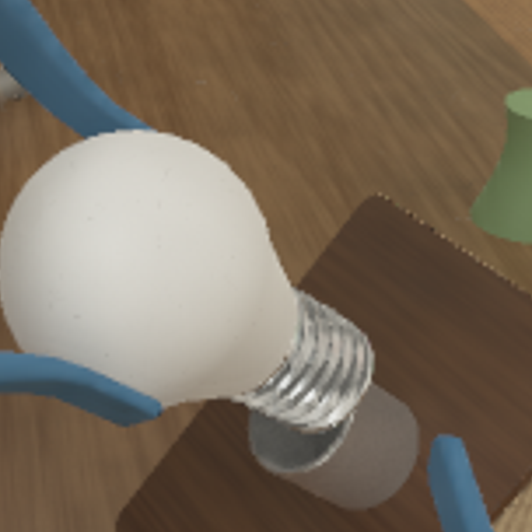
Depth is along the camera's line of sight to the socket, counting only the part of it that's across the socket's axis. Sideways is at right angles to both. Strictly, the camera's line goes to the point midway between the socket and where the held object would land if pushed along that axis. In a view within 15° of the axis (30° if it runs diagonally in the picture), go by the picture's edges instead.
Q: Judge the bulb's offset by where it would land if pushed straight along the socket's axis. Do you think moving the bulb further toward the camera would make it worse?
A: Yes
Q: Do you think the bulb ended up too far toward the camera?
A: Yes
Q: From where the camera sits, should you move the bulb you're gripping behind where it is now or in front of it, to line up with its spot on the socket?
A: Behind
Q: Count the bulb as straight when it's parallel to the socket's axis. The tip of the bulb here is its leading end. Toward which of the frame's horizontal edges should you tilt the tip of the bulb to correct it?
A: Toward the bottom edge
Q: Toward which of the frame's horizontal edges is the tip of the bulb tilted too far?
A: Toward the top edge
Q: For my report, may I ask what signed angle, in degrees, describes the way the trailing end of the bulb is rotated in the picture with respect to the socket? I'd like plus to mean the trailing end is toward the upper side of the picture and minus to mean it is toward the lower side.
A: -3°
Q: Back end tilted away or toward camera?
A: away
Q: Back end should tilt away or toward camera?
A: toward
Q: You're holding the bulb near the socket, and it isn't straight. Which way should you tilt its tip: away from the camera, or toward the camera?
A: away
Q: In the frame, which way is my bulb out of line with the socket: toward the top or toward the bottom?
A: top
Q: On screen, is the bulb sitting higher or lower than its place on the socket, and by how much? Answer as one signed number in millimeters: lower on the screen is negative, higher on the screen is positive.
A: +9 mm
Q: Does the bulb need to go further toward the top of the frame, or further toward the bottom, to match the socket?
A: Further toward the bottom
